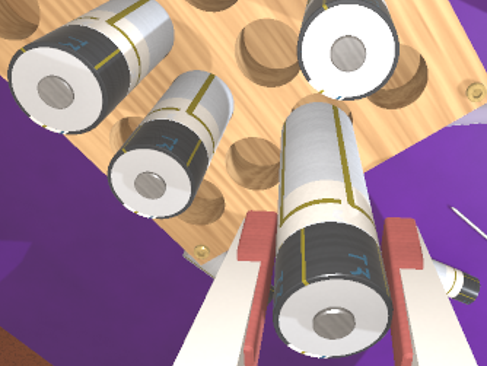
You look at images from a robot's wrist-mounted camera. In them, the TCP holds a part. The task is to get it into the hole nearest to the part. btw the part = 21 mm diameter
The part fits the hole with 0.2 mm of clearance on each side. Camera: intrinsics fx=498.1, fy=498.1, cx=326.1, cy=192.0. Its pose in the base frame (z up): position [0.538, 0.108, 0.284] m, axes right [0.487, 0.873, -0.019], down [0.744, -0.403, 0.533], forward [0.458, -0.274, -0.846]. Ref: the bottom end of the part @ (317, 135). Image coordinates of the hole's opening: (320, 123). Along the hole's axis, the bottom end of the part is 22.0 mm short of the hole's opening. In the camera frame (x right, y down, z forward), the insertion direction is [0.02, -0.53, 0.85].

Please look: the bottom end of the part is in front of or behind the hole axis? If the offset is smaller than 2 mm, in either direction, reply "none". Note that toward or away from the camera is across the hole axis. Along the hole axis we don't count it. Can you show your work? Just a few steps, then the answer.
Leading end at (317, 135), hole at (320, 123)
Gap along the axis ≈ 22.0 mm
Pushed straight in, it lands at (319, 105)
Its miss has a component of 17.4 px toward the viewer
Scale that way ≈ 2.81 px/mm
Offset = 17.4 / 2.81 = 6.2 mm
Answer: in front

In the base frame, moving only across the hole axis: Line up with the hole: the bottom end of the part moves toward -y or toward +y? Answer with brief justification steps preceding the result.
Move to the right ≈ 0.8 mm, along [0.55, 0.83, 0.00]
Move away from the viewer ≈ 6.2 mm, along [0.83, -0.55, 0.00]
y: 0.8 × 0.83 + 6.2 × -0.55 = -2.7 mm
Answer: -y

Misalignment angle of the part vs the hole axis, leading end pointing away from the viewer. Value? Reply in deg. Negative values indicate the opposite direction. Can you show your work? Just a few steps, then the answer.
If it were straight, the part would be seen about 26° from end-on
It's seen about 27° from end-on
Its back end leans 27 - 26 = 1° away from the viewer, so its leading end points toward the viewer
Answer: -1

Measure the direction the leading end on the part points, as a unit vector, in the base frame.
[-0.06, -0.05, -1.00]

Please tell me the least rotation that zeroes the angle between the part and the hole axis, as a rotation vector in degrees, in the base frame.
[3, -3, 0]

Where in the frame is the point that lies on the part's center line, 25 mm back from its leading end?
(321, 181)

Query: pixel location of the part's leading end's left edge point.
(281, 133)

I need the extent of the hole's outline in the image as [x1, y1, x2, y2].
[288, 92, 352, 151]

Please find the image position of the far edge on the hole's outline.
(318, 151)

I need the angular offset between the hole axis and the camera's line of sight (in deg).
24 degrees
